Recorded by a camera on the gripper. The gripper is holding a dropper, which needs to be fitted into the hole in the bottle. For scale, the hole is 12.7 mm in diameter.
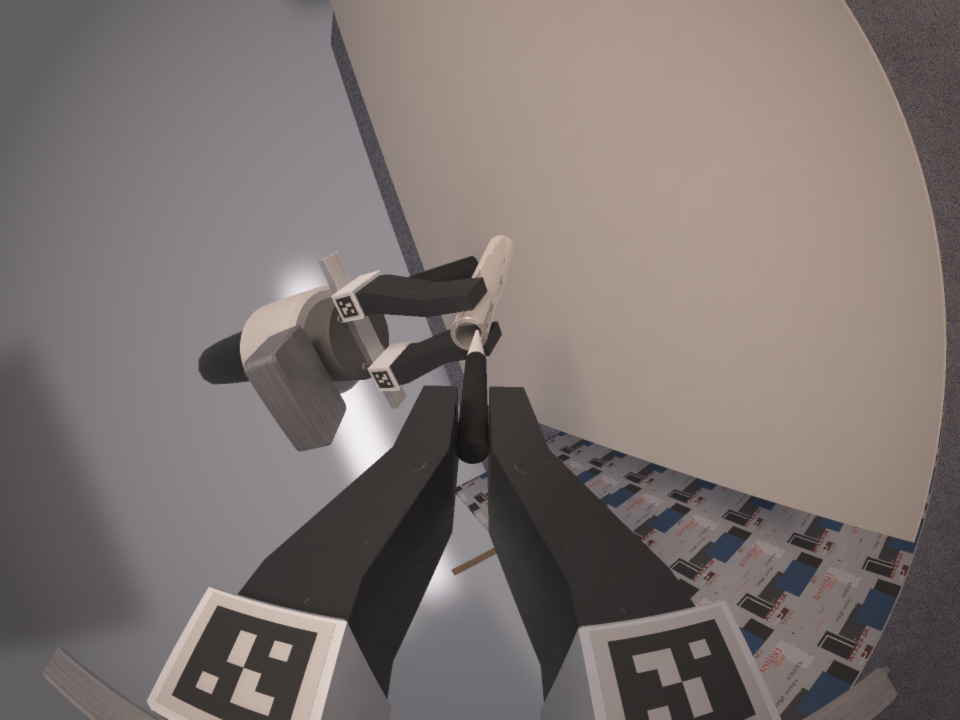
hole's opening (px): (468, 334)
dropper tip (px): (477, 331)
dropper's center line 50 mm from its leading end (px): (475, 373)
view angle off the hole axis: 30°
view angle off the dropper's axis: 16°
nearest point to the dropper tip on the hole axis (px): (468, 336)
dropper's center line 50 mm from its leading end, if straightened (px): (455, 398)

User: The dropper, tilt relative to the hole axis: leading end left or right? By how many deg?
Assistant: left, 4°

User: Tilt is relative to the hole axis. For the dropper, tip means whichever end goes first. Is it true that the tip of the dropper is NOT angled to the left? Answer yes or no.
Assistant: no

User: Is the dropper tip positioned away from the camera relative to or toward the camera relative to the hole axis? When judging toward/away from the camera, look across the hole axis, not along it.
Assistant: toward

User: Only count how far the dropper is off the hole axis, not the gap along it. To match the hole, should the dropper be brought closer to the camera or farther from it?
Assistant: Farther

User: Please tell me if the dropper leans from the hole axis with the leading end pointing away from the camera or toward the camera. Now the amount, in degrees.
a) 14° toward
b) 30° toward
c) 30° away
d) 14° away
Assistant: d

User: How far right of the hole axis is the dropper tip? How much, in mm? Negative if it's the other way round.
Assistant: +3

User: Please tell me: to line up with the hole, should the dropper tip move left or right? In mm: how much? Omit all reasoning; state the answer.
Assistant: left, 3 mm
